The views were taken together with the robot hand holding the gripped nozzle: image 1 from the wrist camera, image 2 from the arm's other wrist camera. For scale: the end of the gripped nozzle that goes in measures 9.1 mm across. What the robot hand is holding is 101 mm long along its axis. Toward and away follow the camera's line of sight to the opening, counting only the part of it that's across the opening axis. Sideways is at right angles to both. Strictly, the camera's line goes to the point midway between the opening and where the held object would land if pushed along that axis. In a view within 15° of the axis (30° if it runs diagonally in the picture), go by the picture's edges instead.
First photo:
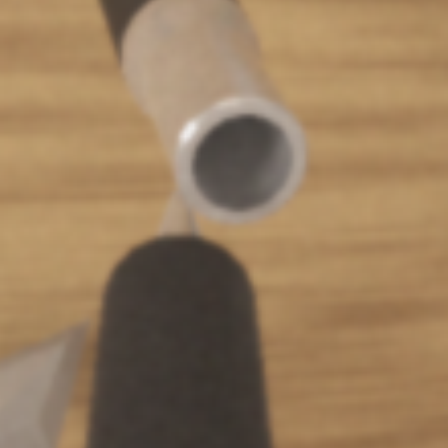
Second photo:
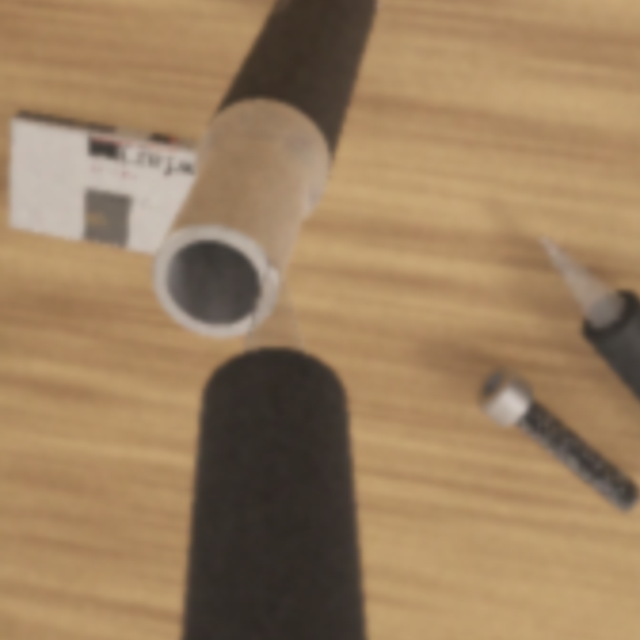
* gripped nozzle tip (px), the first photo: (179, 197)
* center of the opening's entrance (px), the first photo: (242, 163)
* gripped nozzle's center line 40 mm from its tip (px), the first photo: (179, 401)
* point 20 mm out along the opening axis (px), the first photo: (286, 252)
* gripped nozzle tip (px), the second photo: (274, 266)
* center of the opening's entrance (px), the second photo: (213, 283)
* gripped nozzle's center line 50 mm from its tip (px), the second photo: (274, 620)
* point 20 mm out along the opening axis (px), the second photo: (172, 383)
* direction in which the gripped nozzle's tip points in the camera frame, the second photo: [0.00, -0.40, 0.92]
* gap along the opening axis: 0 mm
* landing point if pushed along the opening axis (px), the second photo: (274, 264)
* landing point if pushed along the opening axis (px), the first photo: (178, 196)
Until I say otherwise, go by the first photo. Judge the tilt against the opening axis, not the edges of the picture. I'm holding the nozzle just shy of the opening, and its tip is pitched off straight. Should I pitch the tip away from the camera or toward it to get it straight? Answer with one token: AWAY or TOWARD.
TOWARD
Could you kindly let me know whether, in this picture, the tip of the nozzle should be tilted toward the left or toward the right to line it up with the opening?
The tip should be tilted toward the left.
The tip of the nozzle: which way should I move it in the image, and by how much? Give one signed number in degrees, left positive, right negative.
8°
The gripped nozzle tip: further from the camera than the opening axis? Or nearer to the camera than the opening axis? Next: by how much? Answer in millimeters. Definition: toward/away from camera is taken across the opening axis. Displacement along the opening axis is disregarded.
0 mm
